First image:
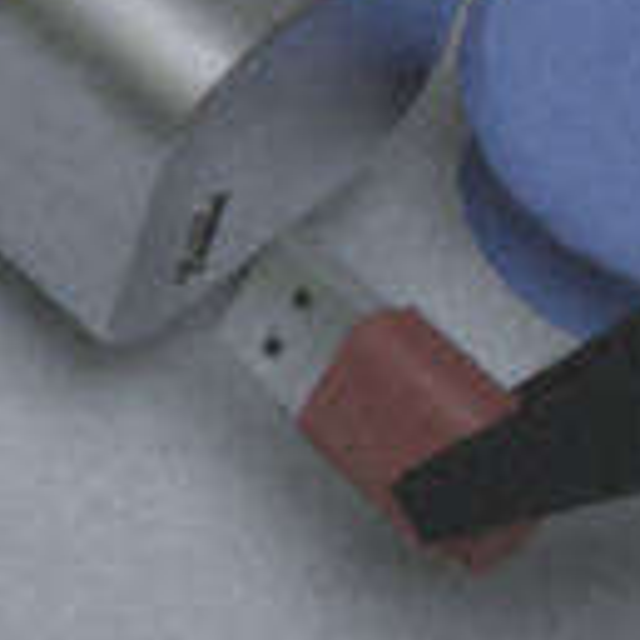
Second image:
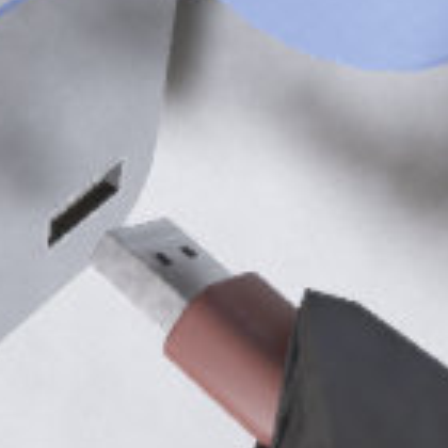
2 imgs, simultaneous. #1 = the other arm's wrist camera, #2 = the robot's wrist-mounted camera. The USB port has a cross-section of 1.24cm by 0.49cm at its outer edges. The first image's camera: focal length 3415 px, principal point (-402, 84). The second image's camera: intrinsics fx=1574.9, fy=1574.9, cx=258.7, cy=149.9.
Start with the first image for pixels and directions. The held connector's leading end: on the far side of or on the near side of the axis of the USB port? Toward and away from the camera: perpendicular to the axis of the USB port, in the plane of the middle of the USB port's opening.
near side
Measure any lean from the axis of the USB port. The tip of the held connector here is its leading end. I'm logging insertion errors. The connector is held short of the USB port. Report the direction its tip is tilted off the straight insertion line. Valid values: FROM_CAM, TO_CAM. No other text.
FROM_CAM
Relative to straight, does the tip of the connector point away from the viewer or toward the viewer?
away
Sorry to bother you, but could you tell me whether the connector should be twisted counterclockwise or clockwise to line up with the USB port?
Counterclockwise
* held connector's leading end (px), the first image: (258, 279)
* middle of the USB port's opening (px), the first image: (200, 238)
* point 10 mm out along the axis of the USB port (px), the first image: (284, 310)
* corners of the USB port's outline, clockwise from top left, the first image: (197, 210), (233, 182), (203, 264), (168, 292)
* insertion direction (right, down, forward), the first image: [-0.67, -0.61, 0.42]
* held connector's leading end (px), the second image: (128, 238)
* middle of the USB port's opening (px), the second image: (85, 203)
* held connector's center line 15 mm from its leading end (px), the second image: (229, 328)
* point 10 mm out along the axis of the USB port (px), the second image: (158, 248)
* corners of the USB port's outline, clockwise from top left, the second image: (49, 217), (122, 158), (119, 190), (47, 249)
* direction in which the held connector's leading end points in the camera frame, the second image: [-0.73, -0.61, 0.32]
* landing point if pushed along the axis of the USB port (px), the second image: (80, 208)
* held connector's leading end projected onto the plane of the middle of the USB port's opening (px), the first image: (202, 232)
